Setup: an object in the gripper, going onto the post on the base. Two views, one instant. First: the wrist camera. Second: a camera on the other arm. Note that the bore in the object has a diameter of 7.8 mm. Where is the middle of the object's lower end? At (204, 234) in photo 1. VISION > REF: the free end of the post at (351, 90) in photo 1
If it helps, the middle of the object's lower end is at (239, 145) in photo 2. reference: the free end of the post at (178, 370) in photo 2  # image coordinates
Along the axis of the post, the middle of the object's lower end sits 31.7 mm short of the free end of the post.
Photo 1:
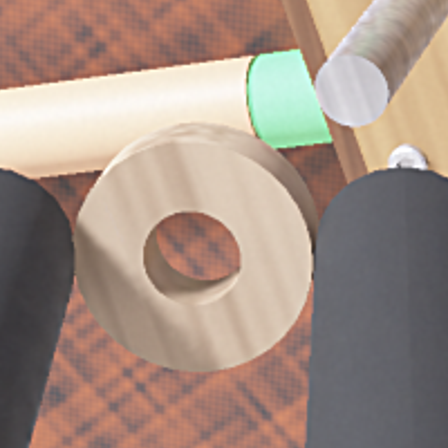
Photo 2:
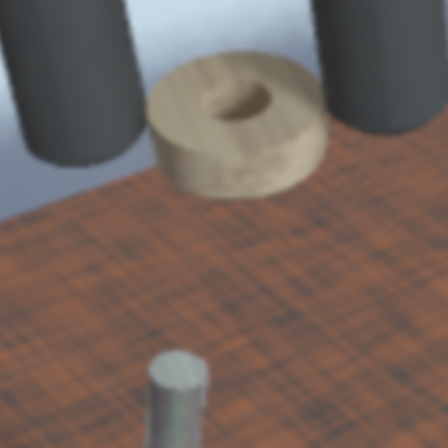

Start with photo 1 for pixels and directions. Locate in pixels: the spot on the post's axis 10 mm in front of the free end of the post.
(324, 128)

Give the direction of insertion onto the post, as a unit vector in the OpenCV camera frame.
[0.22, -0.37, 0.90]

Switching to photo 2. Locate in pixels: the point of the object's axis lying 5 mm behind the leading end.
(236, 108)

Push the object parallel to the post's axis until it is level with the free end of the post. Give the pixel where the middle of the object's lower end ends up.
(215, 365)

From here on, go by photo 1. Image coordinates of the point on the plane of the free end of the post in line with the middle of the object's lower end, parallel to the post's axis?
(305, 103)

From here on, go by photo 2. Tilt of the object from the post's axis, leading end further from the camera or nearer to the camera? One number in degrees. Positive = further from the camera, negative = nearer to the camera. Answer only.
5

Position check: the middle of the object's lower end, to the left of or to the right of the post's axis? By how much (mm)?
4.4 mm right

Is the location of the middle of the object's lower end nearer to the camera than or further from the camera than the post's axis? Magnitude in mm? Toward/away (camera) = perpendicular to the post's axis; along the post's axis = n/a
1.7 mm further

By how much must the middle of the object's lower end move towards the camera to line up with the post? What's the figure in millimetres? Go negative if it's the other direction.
1.7

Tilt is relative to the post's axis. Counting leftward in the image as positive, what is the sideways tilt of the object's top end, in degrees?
8°

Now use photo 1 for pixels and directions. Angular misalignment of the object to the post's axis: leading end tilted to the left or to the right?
left

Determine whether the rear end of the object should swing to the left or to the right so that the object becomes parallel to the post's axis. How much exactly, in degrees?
9° left
